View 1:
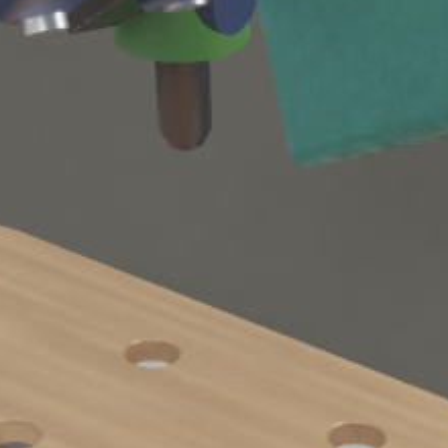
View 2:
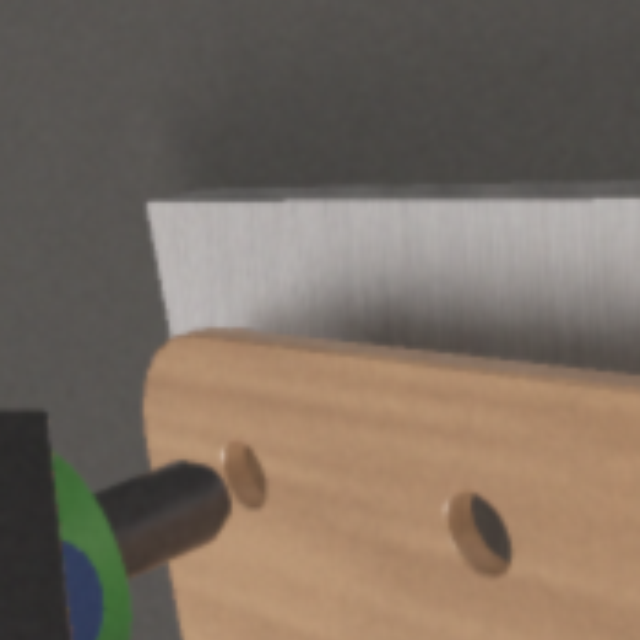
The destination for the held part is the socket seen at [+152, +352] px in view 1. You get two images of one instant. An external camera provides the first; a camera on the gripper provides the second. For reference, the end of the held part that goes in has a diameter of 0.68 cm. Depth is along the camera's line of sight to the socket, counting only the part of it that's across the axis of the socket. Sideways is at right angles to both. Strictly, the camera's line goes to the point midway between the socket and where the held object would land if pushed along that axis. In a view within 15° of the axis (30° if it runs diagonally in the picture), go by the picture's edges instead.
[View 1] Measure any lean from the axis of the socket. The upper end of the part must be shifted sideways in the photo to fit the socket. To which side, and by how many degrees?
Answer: Right, 1.9°
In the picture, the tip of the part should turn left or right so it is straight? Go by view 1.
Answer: left
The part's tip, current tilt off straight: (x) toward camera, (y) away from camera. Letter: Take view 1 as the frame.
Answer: y
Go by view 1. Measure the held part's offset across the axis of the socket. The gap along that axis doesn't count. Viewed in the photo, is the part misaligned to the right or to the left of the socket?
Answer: Right
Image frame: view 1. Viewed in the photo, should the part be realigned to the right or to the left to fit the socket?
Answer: Left
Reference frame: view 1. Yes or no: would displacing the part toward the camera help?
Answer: Yes
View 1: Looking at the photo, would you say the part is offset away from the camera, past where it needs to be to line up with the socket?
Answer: Yes
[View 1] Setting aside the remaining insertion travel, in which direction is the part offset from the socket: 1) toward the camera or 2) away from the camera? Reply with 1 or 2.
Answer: 2
